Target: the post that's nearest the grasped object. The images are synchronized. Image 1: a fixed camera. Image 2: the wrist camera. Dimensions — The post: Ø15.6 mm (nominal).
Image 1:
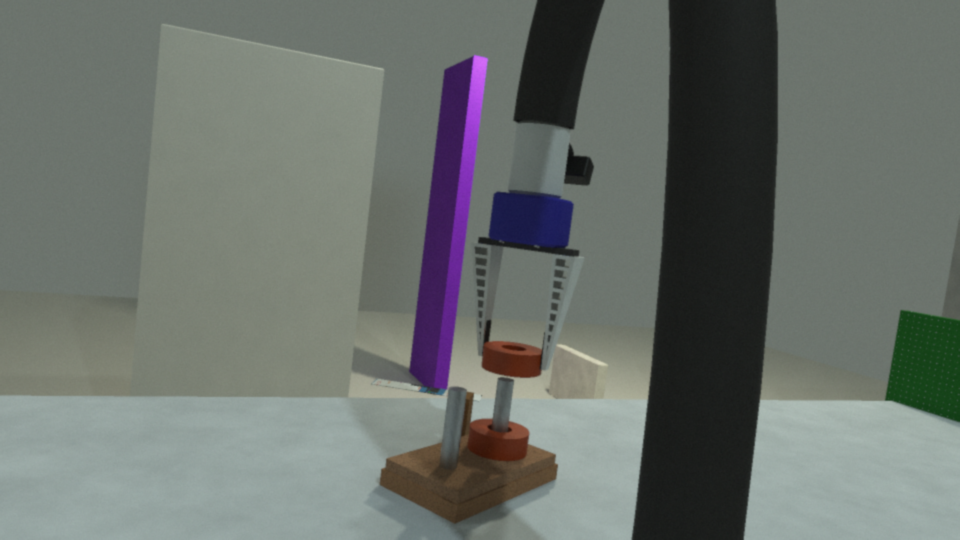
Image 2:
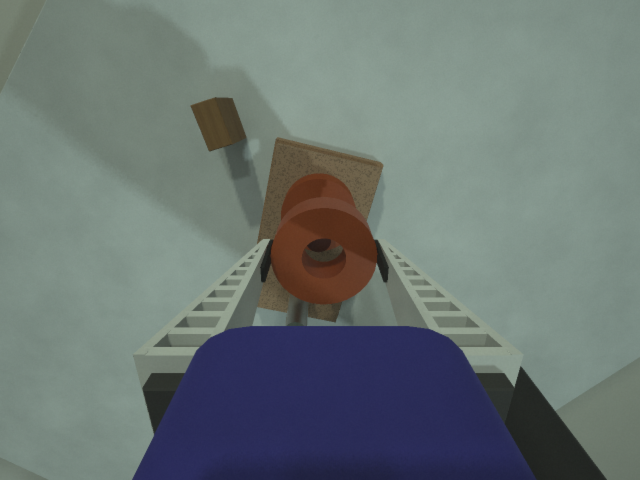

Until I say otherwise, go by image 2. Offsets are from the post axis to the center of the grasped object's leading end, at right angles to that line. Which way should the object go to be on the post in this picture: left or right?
left
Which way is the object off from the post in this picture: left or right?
right
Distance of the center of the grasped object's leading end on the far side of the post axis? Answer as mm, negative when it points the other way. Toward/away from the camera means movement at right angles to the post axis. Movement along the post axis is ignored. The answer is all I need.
-2.0
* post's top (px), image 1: (505, 379)
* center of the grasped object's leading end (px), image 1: (511, 369)
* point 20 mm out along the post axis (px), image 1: (508, 358)
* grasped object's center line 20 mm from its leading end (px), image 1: (513, 348)
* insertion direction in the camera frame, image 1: [-0.12, 0.99, 0.07]
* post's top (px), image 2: (318, 240)
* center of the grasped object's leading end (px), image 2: (323, 243)
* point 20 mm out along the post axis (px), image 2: (318, 254)
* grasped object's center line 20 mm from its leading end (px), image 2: (323, 258)
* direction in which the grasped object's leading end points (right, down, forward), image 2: [0.00, -0.38, 0.92]
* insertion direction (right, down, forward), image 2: [0.00, -0.38, 0.93]
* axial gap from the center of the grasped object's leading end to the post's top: 9.6 mm
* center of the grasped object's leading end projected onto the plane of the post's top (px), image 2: (323, 237)
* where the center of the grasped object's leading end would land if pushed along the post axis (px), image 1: (509, 379)
